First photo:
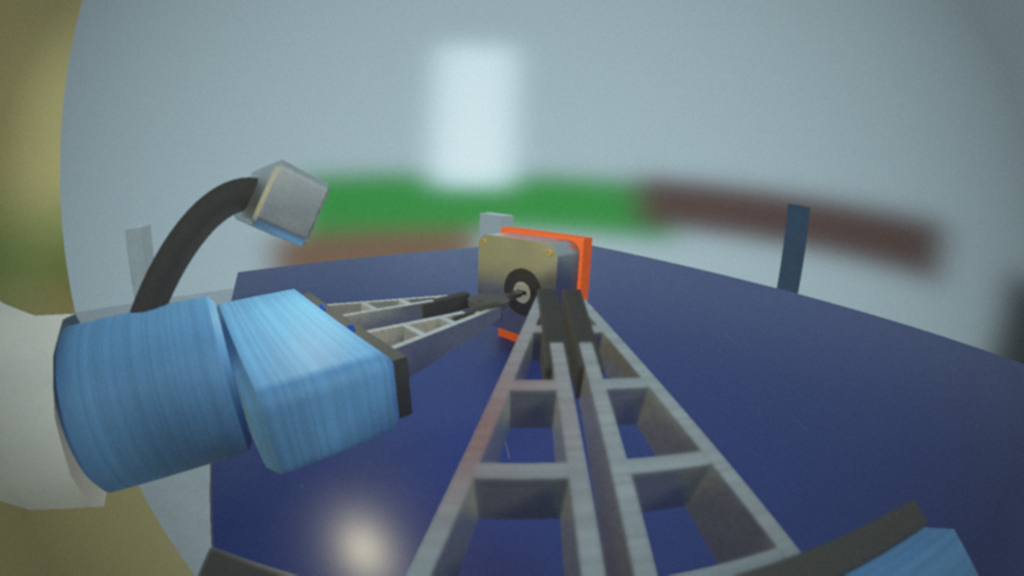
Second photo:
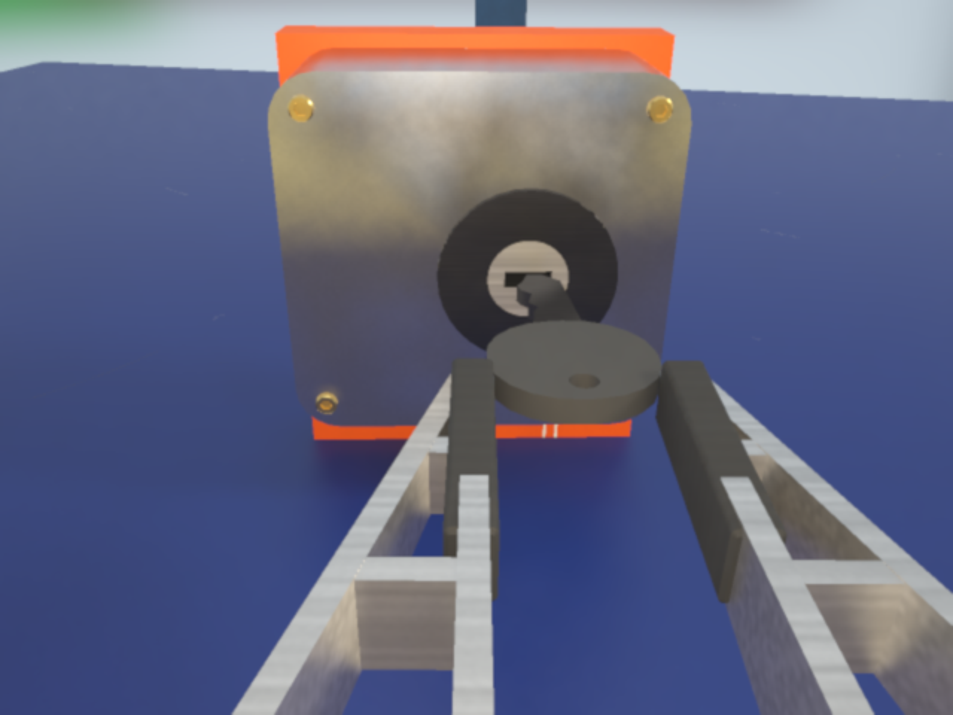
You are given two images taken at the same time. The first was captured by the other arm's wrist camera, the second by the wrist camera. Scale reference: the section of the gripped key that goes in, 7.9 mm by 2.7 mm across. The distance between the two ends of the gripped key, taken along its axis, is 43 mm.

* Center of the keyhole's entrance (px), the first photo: (521,292)
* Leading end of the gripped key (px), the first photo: (520,292)
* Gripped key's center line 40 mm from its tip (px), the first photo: (478,305)
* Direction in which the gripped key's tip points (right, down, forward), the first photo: [0.60, -0.17, 0.78]
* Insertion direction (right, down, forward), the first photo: [0.66, -0.17, 0.73]
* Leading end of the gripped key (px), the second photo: (533,282)
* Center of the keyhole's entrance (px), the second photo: (528,279)
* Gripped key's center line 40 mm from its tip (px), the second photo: (585,398)
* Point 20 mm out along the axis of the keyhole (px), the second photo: (539,330)
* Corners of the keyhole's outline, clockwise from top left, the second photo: (504,271), (552,271), (551,286), (504,287)
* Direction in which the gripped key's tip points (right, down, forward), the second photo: [-0.11, -0.45, 0.89]
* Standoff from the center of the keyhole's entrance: 2.2 mm
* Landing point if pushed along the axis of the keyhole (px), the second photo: (532,277)
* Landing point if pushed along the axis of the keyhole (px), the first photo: (522,291)
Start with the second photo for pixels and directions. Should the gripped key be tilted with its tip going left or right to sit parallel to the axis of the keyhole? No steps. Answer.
Right
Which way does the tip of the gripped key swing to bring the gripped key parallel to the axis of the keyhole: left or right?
Right
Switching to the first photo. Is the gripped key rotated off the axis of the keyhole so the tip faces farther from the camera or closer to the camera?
Farther
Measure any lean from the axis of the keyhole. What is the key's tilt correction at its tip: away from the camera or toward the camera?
The tip needs 4° toward the camera.
